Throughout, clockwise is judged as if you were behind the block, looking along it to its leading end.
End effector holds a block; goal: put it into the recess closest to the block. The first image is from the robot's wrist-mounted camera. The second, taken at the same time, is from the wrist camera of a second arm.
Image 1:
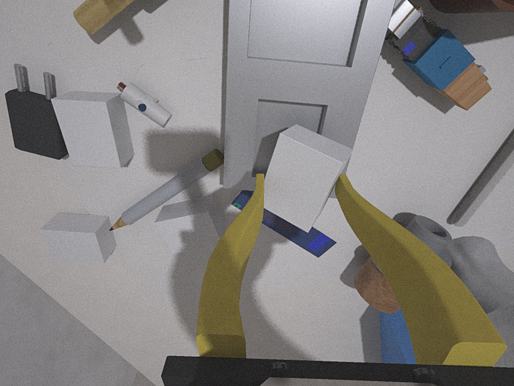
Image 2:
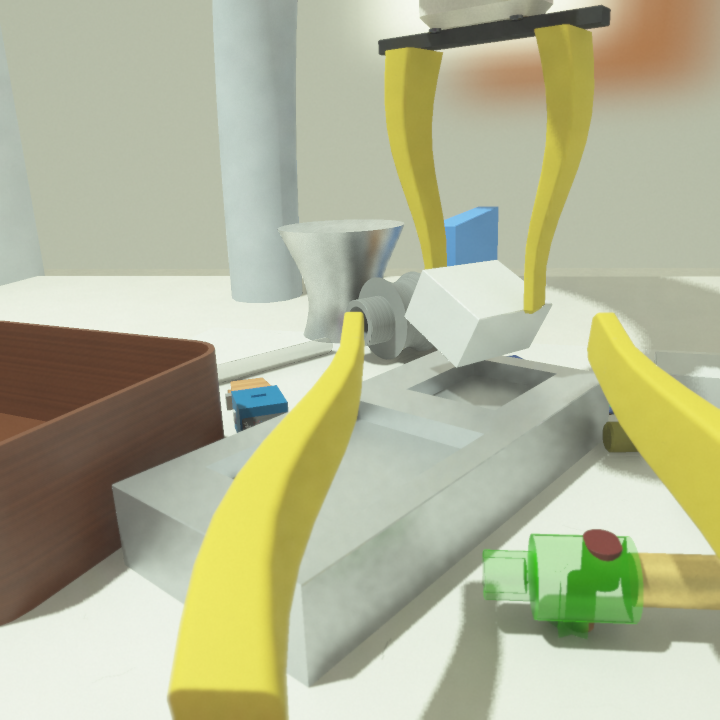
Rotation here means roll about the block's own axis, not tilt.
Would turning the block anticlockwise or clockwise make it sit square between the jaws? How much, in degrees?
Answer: 17.8° anticlockwise
